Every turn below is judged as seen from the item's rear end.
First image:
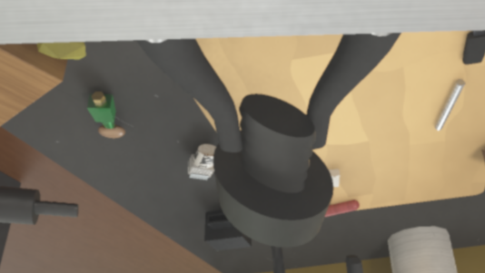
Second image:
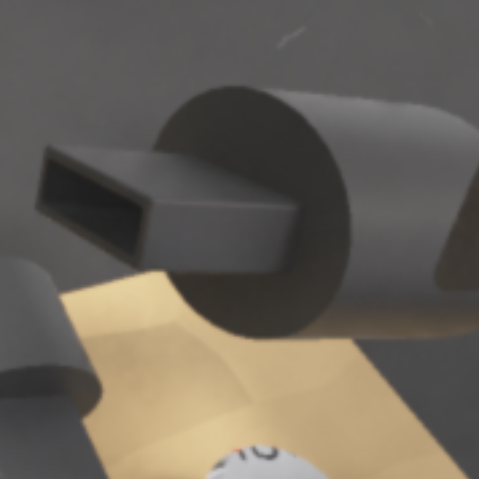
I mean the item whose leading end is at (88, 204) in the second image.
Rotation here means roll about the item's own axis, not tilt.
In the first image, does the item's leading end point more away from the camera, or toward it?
away
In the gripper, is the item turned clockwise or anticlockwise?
clockwise
